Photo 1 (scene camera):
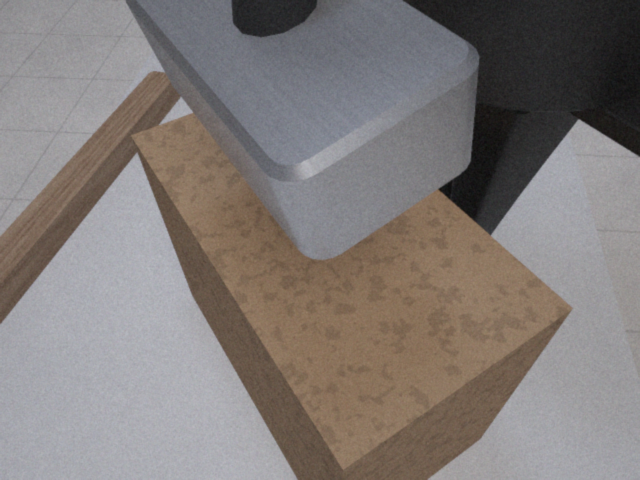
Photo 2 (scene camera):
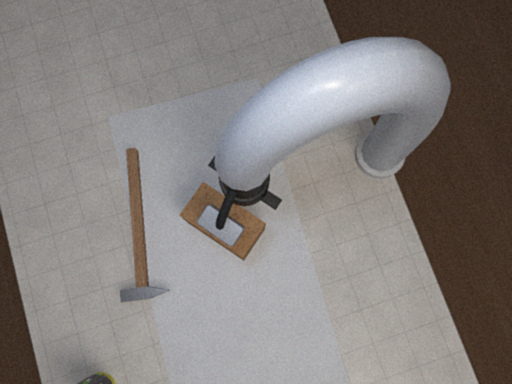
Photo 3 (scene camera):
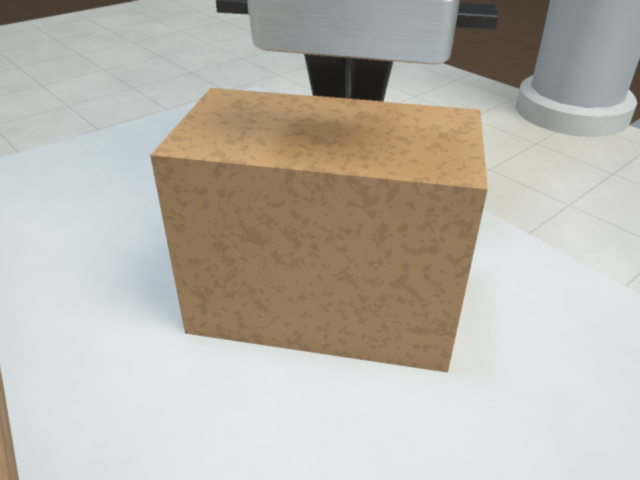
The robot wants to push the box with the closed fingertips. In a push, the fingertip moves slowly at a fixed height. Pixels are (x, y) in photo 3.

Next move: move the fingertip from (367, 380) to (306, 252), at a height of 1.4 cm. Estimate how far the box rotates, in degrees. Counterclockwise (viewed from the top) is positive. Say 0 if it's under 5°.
0
